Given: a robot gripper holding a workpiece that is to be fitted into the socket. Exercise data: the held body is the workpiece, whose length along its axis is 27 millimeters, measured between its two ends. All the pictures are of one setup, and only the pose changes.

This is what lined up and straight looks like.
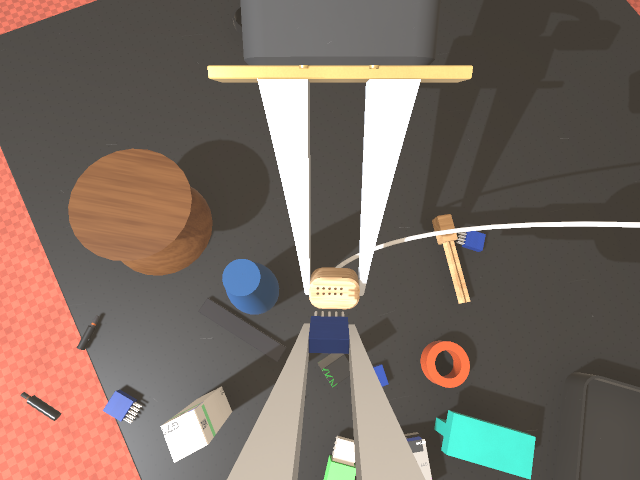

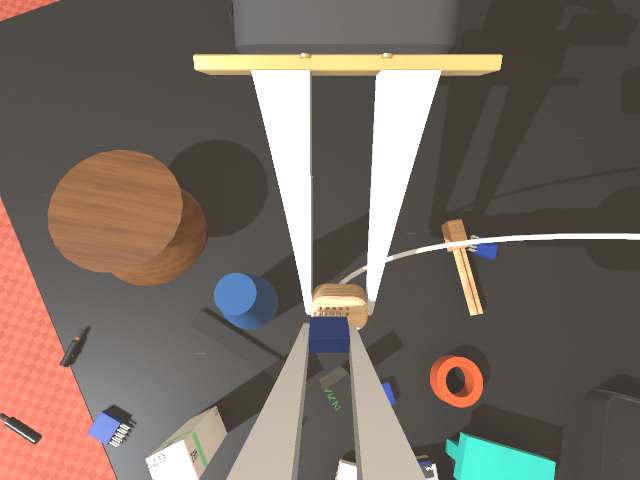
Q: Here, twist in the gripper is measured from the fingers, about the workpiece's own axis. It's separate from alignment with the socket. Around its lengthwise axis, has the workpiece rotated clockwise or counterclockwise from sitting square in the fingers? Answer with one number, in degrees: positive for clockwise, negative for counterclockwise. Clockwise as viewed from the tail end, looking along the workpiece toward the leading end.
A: 0.0

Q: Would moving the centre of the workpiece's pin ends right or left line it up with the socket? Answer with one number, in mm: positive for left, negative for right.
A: -3

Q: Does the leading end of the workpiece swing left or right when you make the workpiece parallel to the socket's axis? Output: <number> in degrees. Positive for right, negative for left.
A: 1.9

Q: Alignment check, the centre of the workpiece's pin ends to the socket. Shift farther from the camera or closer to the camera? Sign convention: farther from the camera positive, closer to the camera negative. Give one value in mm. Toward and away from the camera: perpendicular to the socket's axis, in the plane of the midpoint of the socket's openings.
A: -1

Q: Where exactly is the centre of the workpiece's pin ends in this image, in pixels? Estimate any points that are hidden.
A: (328, 315)

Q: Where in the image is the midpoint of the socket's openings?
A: (334, 311)

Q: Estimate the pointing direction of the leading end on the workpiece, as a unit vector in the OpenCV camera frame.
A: [0.00, -0.32, 0.95]

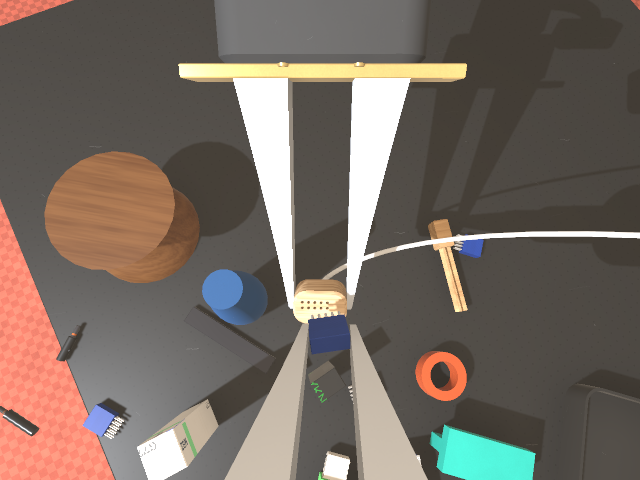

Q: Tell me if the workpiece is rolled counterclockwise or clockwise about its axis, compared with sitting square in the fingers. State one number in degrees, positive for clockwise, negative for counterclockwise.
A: -7.5

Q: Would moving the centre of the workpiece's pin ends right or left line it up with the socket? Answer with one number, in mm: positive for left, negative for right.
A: 6

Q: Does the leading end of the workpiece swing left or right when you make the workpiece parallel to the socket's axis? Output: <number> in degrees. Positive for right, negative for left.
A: 5.4

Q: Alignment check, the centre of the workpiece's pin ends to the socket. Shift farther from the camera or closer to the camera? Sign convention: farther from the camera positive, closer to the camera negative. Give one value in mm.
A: 0

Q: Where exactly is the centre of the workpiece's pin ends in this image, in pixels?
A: (325, 316)

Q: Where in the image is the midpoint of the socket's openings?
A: (314, 305)

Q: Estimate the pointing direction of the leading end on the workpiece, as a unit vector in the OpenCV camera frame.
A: [-0.07, -0.26, 0.96]

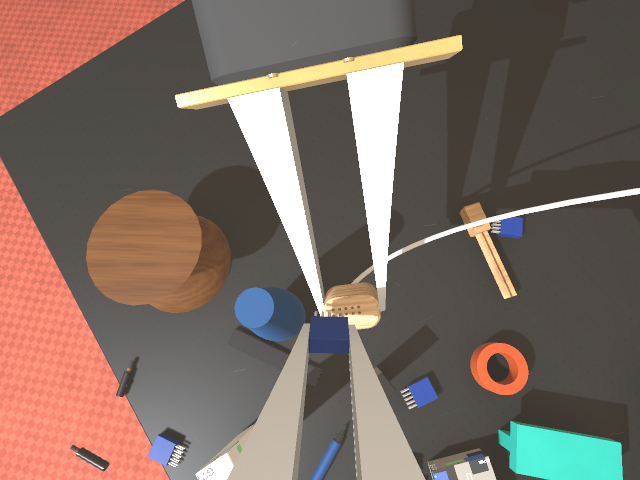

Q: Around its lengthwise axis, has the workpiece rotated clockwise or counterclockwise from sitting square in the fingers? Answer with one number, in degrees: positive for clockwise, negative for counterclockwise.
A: 0.0

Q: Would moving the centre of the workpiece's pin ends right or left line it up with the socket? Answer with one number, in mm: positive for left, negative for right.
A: -9

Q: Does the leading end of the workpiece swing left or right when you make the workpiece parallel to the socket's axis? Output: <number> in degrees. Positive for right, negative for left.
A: 3.1

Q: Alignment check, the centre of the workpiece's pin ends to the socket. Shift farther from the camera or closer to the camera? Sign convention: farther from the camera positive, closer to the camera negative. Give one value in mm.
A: 1

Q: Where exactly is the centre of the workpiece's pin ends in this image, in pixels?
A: (329, 315)

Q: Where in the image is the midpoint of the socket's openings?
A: (346, 311)

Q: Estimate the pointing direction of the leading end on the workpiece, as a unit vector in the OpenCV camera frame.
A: [0.03, -0.33, 0.94]

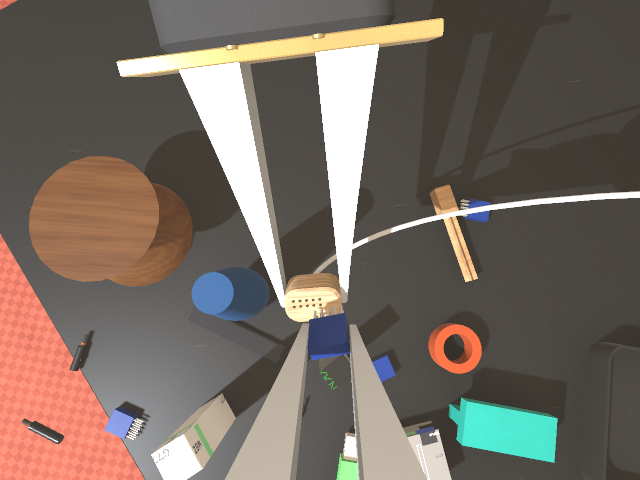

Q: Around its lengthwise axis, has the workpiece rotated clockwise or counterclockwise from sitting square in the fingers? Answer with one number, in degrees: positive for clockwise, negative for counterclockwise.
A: -15.2

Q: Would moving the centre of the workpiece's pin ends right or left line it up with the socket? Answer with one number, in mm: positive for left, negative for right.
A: 12

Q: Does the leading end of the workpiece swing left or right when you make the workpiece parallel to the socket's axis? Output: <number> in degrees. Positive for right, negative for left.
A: 0.7

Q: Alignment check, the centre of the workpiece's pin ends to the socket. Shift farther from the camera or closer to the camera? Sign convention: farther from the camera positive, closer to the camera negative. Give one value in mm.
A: -2

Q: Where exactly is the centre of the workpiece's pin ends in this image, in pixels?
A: (328, 311)

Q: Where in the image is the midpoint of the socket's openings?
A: (307, 303)

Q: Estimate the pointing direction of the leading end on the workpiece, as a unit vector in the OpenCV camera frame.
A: [0.02, -0.52, 0.85]

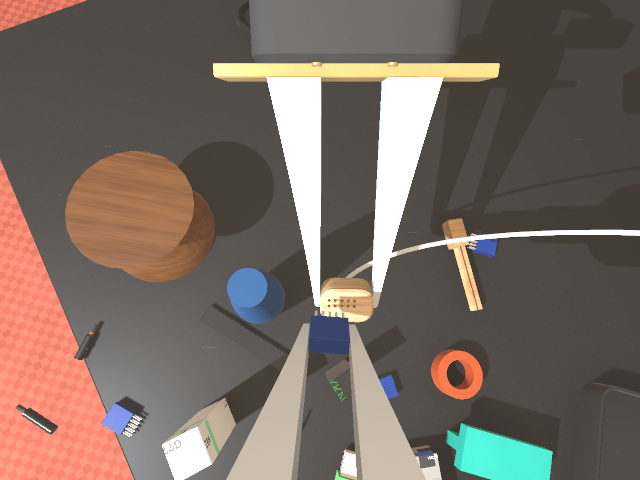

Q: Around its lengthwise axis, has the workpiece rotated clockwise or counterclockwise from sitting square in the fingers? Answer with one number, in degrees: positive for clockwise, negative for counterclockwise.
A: 3.6

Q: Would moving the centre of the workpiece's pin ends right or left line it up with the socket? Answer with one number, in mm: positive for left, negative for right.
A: -7

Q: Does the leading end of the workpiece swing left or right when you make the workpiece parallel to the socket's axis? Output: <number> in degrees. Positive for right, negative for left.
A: 0.0

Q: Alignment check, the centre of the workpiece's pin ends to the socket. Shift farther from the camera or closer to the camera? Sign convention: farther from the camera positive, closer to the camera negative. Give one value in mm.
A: 1

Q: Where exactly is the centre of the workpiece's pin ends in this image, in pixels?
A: (329, 315)

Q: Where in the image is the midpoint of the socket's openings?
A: (341, 303)

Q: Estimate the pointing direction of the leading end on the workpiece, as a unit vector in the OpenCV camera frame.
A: [0.03, -0.33, 0.94]
